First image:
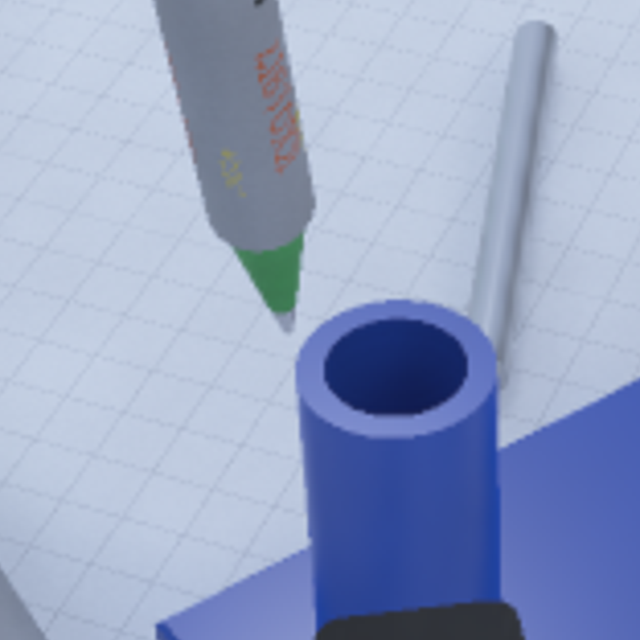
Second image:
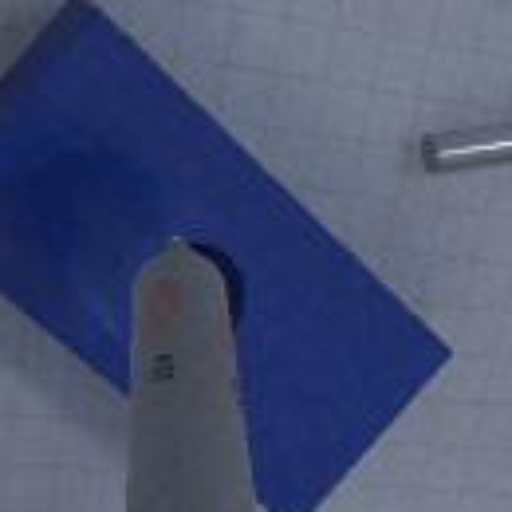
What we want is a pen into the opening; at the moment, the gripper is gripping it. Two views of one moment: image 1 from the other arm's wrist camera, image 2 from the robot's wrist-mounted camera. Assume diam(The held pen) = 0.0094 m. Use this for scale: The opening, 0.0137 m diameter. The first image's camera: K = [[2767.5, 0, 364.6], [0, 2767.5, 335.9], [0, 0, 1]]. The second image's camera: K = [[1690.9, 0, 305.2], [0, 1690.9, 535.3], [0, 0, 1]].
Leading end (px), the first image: (288, 330)
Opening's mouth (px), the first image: (396, 366)
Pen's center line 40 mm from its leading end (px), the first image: (230, 68)
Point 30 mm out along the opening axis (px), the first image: (382, 113)
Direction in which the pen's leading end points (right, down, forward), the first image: [0.09, 0.52, 0.85]
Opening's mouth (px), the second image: (190, 300)
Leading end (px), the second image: (176, 240)
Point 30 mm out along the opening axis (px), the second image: (280, 379)
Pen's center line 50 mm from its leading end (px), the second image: (185, 398)
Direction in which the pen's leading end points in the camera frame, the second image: [-0.08, -0.43, 0.90]
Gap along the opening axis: 7 mm
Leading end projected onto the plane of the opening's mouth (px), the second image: (159, 226)
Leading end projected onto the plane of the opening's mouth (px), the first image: (292, 382)
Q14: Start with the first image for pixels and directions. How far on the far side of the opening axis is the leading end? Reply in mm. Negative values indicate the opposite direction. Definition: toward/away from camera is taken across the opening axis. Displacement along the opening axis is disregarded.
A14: -1
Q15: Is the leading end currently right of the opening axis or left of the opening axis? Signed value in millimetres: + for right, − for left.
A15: -10
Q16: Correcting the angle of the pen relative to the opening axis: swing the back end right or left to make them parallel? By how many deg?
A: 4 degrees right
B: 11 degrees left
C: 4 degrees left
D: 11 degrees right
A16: A
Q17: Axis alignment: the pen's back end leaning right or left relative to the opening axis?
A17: Left
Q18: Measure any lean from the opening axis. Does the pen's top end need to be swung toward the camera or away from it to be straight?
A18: The top end needs to be swung away from the camera.
